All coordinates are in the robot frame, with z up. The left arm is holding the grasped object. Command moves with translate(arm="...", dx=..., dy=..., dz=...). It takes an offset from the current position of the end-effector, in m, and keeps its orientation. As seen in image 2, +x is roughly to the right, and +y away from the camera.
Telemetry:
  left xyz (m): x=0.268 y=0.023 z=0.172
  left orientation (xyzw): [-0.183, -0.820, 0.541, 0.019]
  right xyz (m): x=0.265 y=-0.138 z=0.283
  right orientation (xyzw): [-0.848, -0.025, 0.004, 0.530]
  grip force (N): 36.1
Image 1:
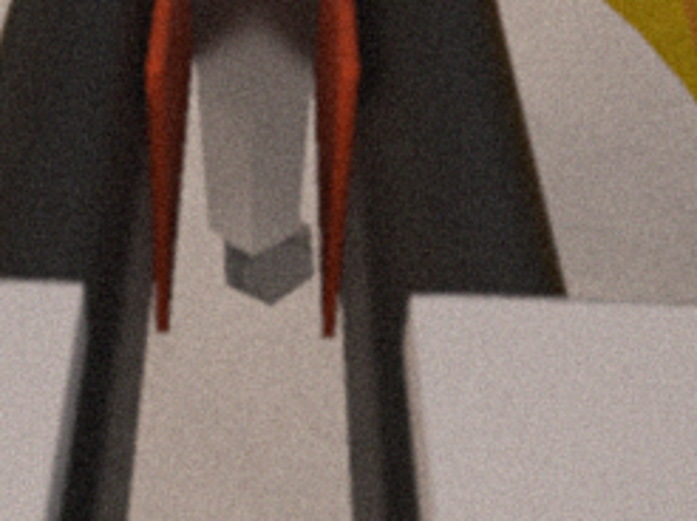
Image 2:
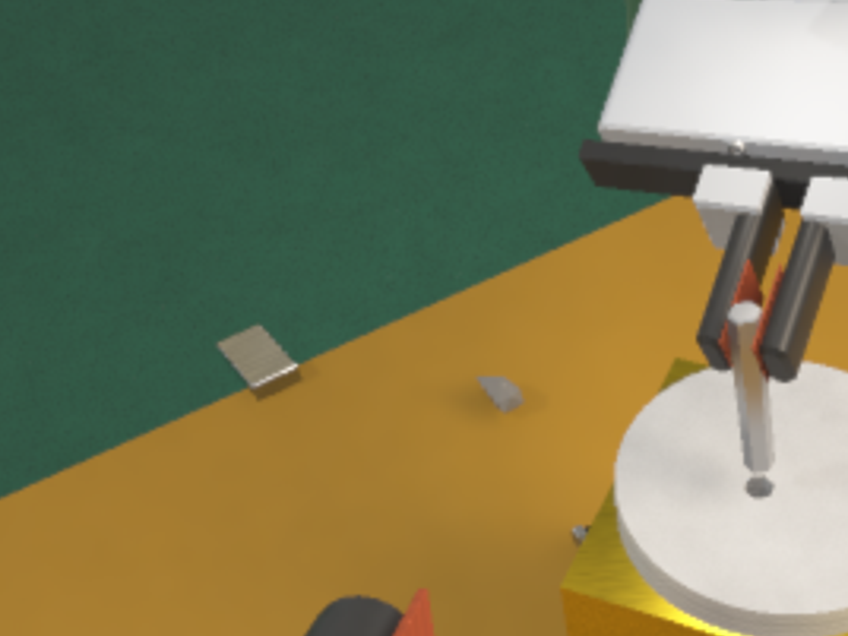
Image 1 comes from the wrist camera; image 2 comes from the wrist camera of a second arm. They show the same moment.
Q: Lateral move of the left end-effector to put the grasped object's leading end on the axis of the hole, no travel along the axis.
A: translate(arm="left", dx=0.001, dy=0.001, dz=0.000)
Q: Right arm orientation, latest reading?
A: [-0.848, -0.025, 0.004, 0.530]
